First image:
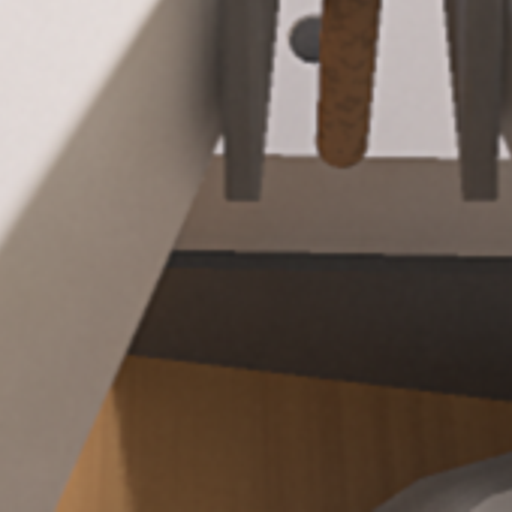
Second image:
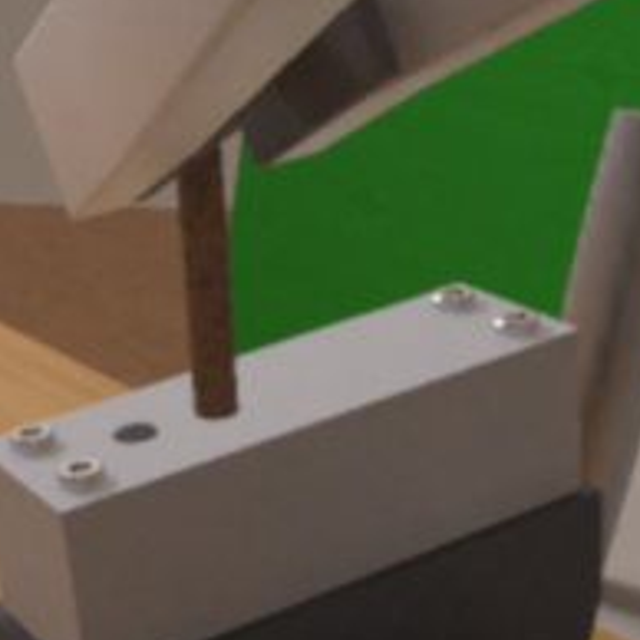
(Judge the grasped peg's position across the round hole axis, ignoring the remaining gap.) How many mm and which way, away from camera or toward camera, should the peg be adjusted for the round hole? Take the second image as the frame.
11.3 mm away from the camera.
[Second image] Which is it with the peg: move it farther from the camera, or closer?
Move it farther from the camera, 11.3 mm.
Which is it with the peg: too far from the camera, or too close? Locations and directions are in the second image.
Too close to the camera, 11.3 mm.
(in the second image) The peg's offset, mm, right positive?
9.5 mm
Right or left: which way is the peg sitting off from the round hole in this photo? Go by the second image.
right
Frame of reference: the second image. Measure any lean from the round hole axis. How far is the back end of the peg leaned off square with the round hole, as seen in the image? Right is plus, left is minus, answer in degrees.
2°
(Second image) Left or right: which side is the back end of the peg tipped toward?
Right
